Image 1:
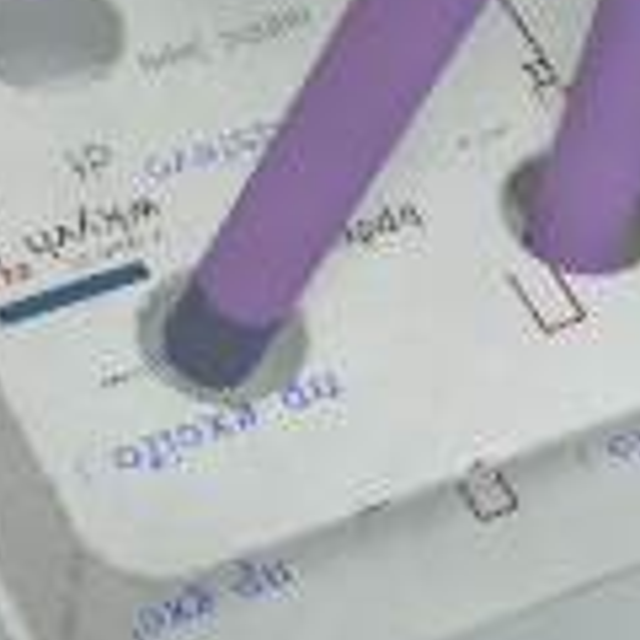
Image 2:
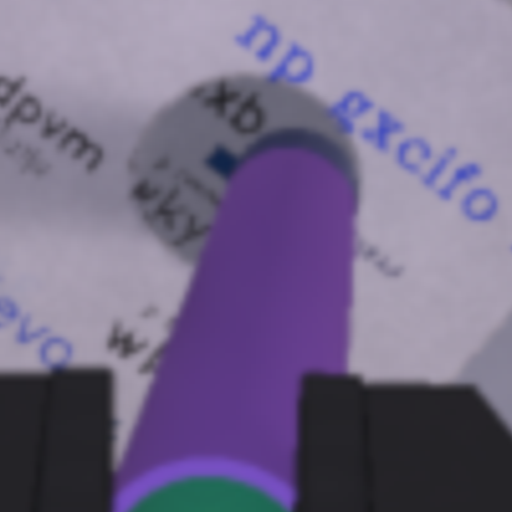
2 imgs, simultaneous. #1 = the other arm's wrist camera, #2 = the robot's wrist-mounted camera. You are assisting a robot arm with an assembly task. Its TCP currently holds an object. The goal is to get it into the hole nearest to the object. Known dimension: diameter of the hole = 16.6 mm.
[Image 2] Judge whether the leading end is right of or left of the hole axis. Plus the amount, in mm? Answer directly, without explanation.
right, 3.7 mm
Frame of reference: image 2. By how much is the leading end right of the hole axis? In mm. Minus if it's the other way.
3.7
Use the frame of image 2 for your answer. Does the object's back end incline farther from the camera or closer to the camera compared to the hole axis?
closer
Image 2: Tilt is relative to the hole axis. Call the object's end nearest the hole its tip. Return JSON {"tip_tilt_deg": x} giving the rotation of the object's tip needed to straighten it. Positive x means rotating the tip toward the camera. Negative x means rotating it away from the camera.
{"tip_tilt_deg": 12}
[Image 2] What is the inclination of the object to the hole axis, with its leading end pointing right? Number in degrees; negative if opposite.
3
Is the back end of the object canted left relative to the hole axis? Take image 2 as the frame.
yes
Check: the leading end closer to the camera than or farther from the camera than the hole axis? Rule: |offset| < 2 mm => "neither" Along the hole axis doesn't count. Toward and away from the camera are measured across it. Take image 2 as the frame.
neither
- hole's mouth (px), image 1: [222, 330]
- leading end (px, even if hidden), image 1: [206, 350]
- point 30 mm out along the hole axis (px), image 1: [262, 133]
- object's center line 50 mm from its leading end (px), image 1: [394, 40]
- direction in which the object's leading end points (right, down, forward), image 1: [-0.30, 0.51, 0.81]
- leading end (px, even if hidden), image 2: [294, 189]
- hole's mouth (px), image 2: [245, 183]
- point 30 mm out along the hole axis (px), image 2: [245, 340]
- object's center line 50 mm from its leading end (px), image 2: [266, 318]
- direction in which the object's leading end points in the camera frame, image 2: [0.06, -0.12, 0.99]
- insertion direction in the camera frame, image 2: [0.01, -0.31, 0.95]
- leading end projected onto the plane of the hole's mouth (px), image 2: [293, 185]
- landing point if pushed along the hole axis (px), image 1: [205, 356]
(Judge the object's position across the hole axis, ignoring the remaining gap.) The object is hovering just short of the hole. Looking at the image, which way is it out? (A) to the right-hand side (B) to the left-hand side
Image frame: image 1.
B
